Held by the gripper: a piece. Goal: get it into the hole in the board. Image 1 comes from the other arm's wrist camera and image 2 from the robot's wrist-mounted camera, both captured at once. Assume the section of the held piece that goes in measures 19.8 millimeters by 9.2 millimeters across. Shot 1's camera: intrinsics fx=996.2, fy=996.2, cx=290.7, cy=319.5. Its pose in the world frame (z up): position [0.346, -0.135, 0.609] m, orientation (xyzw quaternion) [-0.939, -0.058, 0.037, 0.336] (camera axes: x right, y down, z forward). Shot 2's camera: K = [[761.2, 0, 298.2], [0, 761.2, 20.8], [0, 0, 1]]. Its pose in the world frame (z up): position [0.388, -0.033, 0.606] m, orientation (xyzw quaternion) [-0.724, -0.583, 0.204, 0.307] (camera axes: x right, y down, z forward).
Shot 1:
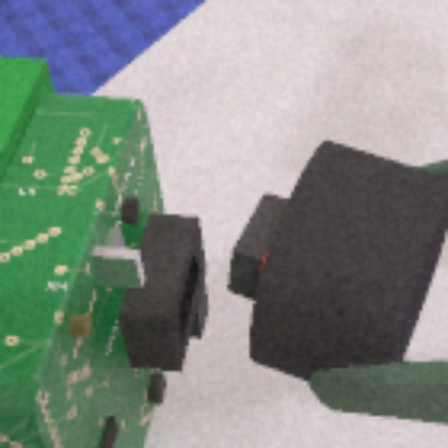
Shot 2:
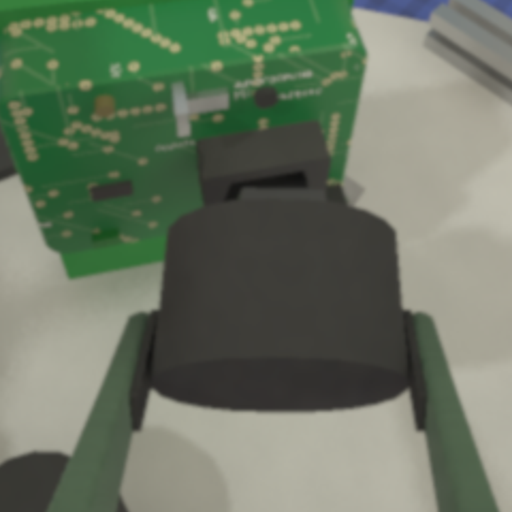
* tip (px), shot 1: [248, 237]
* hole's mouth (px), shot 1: [189, 293]
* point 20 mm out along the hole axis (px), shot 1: [289, 301]
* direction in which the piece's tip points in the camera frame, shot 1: [-0.93, -0.32, 0.17]
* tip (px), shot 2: [282, 198]
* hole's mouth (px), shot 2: [267, 188]
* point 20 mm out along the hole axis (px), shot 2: [288, 274]
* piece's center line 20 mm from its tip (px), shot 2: [281, 305]
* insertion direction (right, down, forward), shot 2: [-0.24, -0.72, 0.65]
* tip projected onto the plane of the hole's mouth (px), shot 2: [268, 142]
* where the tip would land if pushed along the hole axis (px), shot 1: [178, 231]

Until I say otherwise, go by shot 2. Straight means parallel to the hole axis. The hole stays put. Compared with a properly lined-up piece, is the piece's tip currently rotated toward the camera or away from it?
The tip is rotated 4° toward the camera.

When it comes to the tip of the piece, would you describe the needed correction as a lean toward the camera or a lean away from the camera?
Away

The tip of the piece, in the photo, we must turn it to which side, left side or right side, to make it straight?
left

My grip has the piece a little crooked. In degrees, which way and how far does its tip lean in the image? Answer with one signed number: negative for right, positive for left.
-14°

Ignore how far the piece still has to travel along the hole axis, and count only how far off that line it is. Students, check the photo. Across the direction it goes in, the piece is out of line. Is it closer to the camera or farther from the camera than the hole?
Closer

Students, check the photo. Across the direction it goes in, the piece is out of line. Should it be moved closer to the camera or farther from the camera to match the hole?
Farther

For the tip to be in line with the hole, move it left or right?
left

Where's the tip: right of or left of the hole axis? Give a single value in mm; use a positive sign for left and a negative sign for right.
-2.5

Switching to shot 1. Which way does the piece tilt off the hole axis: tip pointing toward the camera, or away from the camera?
away

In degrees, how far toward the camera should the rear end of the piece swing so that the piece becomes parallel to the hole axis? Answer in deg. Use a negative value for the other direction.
-5
